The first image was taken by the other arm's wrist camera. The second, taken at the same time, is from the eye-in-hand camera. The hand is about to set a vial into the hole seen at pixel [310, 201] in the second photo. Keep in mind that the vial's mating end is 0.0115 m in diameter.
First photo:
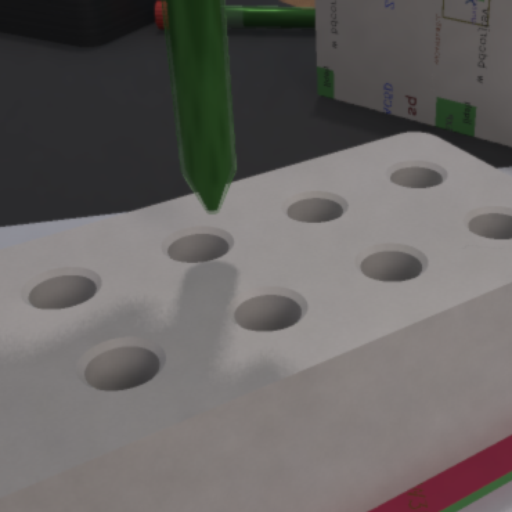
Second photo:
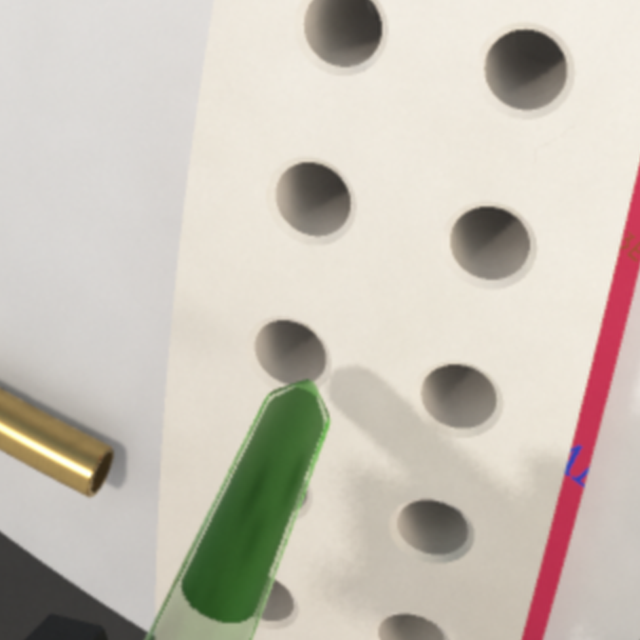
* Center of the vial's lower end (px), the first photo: (212, 211)
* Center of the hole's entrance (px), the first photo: (314, 206)
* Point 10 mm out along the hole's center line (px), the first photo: (313, 169)
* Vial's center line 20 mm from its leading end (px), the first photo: (204, 126)
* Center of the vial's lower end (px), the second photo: (308, 386)
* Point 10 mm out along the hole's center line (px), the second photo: (294, 219)
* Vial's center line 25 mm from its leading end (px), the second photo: (275, 463)
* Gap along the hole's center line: 11 mm
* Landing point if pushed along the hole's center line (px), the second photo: (324, 359)
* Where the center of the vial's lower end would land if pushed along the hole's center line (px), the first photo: (217, 254)
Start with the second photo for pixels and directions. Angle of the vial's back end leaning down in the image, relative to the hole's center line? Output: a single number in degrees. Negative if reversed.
1
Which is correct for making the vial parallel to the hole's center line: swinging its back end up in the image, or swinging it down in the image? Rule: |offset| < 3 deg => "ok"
ok
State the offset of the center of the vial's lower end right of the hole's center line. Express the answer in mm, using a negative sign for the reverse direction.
0
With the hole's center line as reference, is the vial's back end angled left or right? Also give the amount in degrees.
4 deg right
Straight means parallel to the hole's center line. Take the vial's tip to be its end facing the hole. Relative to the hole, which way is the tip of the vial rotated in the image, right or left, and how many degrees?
Left, 4 degrees
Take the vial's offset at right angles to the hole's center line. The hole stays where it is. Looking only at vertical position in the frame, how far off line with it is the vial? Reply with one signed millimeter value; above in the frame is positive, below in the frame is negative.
-31 mm
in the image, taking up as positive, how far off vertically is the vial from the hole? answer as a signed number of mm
-31 mm
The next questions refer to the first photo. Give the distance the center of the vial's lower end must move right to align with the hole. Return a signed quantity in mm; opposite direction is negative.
23
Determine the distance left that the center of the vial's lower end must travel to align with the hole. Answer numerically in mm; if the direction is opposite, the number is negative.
-23
